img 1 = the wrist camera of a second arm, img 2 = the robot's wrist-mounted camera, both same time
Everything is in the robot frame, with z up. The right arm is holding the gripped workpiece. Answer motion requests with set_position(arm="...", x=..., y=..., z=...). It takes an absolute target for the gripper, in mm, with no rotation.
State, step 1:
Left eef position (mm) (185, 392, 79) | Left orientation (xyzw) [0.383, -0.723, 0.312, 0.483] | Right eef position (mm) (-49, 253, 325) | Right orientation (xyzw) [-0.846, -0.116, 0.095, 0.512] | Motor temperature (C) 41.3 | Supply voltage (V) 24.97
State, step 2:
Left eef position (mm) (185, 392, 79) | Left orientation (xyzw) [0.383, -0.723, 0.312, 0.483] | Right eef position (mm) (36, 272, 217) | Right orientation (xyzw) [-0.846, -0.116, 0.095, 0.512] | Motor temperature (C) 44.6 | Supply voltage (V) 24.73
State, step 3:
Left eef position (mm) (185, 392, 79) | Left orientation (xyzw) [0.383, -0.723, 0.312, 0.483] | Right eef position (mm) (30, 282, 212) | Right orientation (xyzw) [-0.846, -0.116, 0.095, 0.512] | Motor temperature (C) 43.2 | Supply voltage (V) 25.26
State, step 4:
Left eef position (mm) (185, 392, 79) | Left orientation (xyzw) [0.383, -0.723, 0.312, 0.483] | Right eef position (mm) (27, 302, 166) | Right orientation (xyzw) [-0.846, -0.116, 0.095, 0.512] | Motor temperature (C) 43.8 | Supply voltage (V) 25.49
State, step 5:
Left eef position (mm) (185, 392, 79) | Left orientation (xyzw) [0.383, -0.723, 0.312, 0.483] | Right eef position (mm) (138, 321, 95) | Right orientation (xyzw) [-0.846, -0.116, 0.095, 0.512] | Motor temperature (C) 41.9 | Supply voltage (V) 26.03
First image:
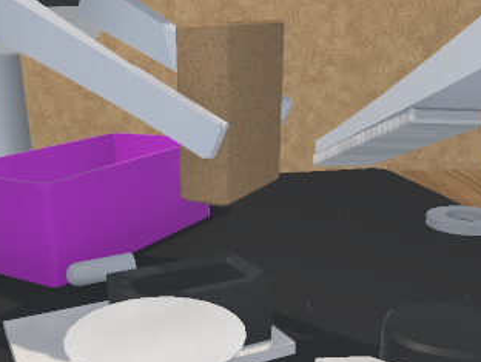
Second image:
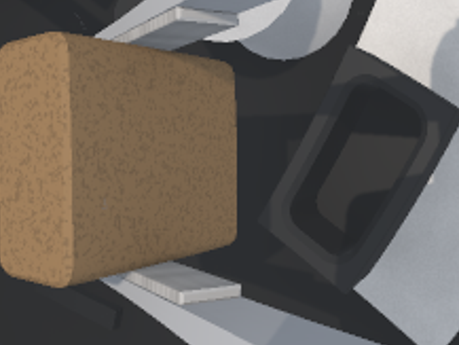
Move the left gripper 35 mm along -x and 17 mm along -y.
set_position(arm="left", x=150, y=375, z=79)
